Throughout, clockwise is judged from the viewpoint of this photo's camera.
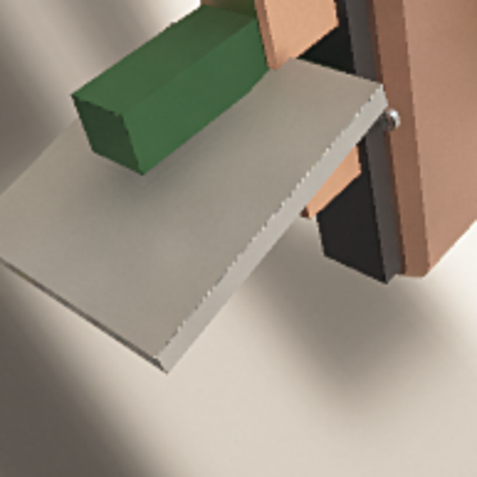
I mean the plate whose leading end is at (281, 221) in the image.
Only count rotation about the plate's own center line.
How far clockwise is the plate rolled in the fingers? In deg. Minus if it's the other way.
-12

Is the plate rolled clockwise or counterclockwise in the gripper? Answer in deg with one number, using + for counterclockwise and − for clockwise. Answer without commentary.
12

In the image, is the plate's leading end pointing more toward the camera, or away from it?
toward
